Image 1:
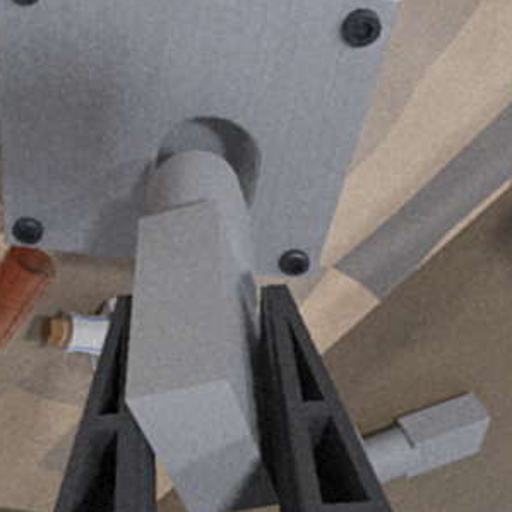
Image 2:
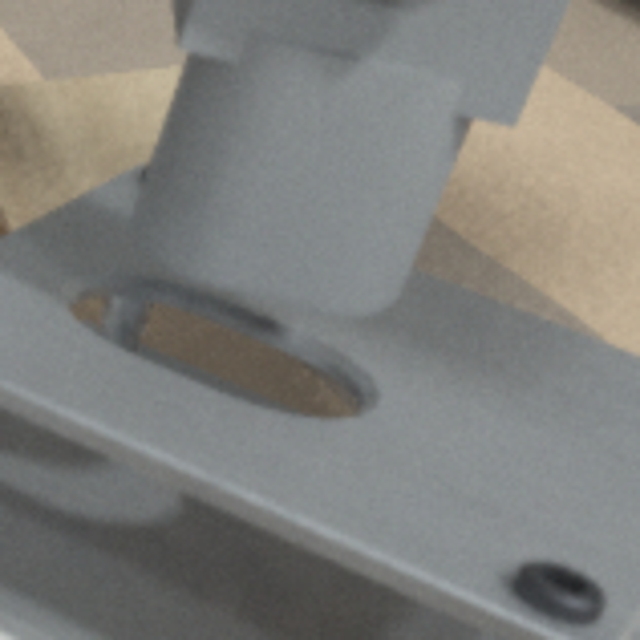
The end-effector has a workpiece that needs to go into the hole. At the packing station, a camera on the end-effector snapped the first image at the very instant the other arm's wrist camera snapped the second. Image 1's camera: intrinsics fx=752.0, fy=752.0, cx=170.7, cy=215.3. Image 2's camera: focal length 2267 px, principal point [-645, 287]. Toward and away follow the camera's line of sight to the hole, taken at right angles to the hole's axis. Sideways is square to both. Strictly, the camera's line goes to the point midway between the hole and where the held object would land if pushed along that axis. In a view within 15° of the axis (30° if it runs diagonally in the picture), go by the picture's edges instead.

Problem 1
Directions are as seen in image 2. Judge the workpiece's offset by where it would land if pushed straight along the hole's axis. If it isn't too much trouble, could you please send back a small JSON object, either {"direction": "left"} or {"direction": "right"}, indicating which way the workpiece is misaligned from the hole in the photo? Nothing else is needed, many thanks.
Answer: {"direction": "right"}

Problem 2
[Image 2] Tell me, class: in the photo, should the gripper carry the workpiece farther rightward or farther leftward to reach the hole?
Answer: It should carry it farther leftward.

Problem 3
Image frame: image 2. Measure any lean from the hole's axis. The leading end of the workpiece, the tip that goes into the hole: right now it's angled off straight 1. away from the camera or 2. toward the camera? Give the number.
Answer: 1

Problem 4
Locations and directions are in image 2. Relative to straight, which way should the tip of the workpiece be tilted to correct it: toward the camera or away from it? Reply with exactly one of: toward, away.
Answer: toward

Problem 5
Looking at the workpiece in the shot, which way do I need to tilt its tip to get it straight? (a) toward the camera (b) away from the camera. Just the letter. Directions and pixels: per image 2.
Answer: a

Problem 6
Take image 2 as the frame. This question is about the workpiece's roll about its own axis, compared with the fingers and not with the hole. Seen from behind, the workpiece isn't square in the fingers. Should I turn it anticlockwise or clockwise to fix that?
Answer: clockwise

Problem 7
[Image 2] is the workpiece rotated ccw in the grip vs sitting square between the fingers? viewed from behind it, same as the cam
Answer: yes

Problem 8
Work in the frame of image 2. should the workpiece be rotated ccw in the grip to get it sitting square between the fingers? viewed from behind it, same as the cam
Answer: no

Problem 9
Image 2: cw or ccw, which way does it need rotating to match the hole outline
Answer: cw
